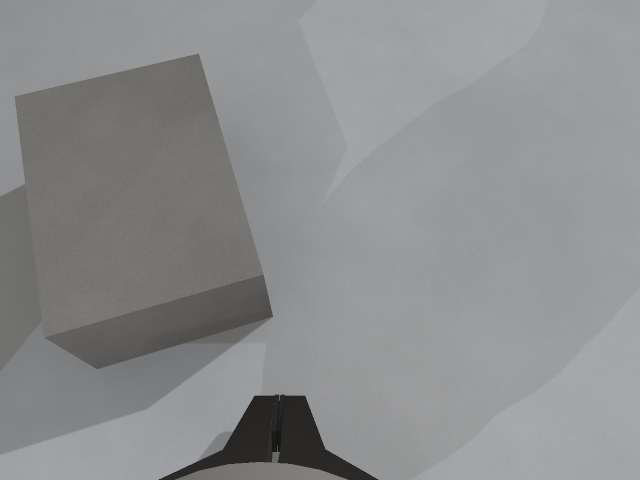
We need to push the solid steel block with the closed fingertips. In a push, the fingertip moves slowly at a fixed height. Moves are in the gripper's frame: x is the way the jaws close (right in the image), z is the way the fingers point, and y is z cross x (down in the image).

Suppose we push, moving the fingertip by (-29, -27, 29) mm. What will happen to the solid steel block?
It slides along with almost no turn.

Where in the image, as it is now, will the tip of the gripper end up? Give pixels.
(191, 277)
